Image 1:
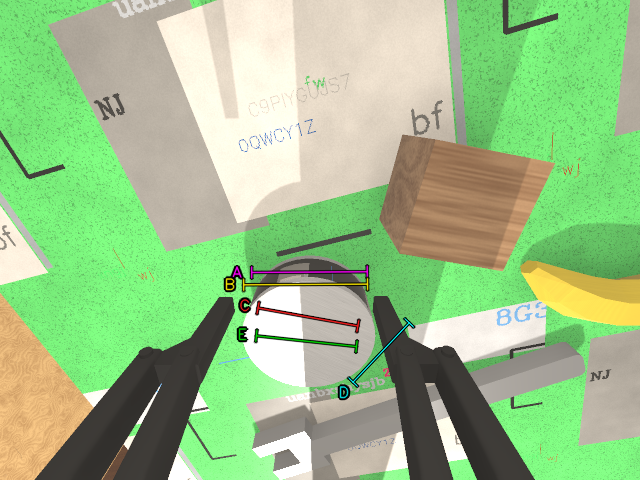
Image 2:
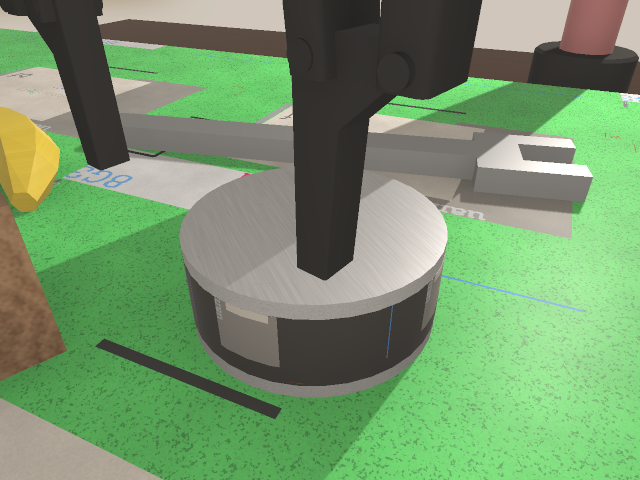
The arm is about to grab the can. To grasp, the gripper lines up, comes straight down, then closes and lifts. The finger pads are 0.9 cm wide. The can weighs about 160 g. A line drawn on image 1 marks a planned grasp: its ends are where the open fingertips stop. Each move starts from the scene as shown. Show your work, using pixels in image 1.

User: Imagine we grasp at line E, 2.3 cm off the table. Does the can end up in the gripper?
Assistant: Open fingertips: (256, 335) and (356, 346)
Way in: a finger hits the can at (245, 349).
Answer: No.

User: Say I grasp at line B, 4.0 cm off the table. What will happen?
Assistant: Open fingertips: (243, 284) and (367, 284)
Way in: clear.
Between the pads: nothing. They close 0.5 cm short of it.
Answer: The fingers miss it, and close on air.
